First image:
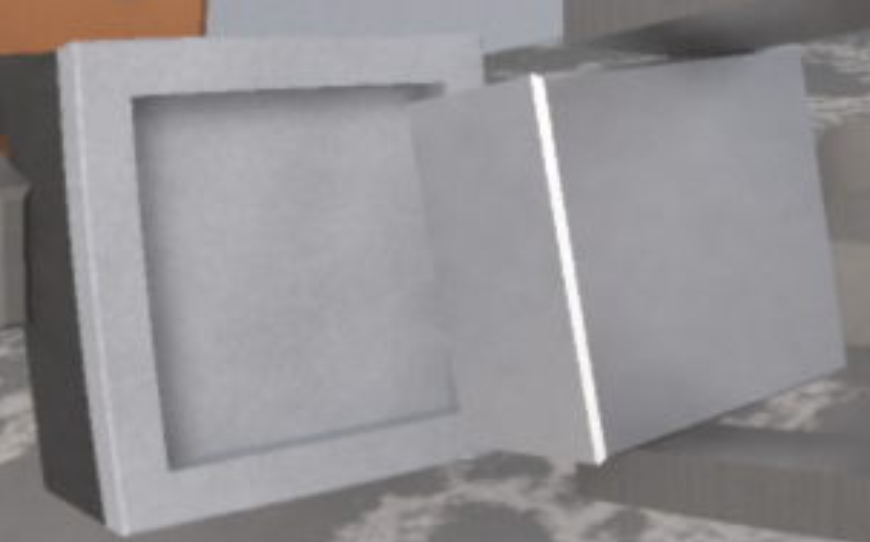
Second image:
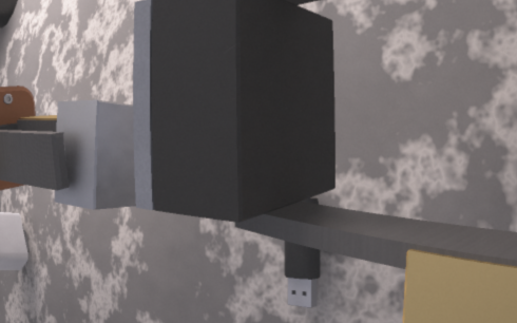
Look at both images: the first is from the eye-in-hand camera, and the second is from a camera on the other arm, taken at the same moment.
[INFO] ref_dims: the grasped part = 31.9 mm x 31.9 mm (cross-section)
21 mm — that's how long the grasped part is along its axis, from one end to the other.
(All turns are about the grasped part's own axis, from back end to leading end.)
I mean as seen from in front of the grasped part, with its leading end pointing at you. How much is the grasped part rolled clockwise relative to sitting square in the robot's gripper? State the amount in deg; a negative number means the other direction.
10
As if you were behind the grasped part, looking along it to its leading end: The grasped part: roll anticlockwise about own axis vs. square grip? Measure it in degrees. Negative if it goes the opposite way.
10
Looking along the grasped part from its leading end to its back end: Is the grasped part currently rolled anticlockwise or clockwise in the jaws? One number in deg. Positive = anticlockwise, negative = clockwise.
-10
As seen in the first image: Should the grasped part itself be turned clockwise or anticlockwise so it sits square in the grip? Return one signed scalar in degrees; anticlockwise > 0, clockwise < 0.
-10
